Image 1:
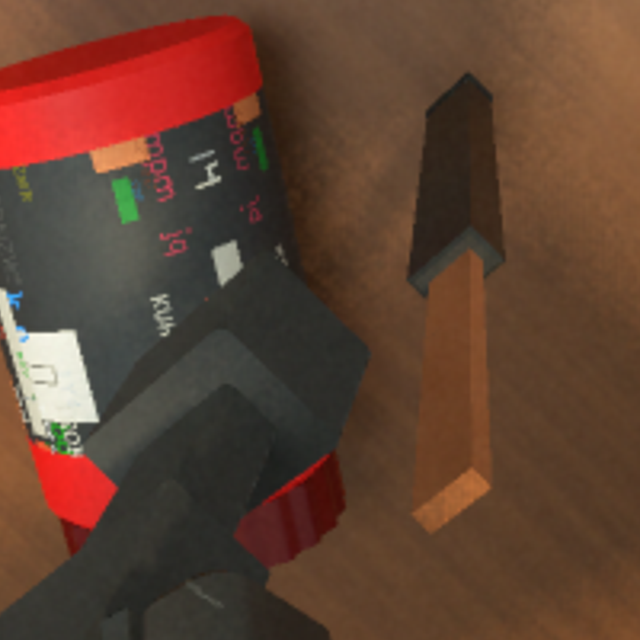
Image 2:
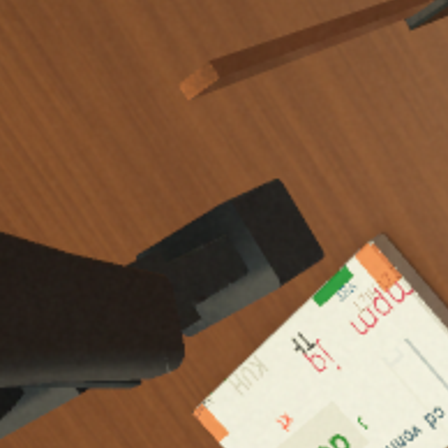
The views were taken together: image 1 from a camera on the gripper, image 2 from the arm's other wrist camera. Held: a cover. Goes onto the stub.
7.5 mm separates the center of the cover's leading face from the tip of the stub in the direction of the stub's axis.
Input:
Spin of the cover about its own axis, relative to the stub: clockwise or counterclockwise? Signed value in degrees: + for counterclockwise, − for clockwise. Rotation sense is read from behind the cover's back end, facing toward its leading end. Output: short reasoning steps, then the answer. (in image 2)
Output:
Across its leading end, its midline runs from (234, 203) to (281, 281)
Matched to the stub, that would run from (234, 203) to (281, 281)
So it's rolled about 0°
So: 0

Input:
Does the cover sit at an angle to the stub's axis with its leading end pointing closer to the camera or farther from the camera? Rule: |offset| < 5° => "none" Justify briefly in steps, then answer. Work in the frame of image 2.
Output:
If it were straight, the cover would be seen about 41° from end-on
It's seen about 31° from end-on
Its back end leans 41 - 31 = 10° closer to the camera, so its leading end points farther from the camera
So: farther

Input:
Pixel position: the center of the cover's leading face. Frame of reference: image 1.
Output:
(250, 358)

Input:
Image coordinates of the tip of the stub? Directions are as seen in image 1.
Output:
(451, 501)

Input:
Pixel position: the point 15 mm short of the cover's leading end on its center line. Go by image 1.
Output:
(195, 465)

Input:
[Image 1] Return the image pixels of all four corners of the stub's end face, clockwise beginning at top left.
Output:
(411, 514), (471, 467), (491, 487), (431, 533)

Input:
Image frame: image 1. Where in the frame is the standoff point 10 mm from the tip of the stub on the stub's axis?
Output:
(450, 560)

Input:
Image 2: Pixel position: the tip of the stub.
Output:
(198, 81)

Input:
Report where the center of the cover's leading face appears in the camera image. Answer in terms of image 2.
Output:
(258, 243)

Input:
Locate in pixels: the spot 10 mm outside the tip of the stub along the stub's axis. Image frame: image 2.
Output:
(145, 100)

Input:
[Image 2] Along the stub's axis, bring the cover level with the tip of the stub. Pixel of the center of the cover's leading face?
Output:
(291, 223)

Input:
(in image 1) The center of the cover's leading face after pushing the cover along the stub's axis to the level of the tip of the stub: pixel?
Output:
(263, 325)

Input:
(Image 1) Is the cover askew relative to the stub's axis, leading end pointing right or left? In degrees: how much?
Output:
5° right

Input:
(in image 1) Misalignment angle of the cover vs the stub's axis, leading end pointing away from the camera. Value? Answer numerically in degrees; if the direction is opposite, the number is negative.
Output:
-9
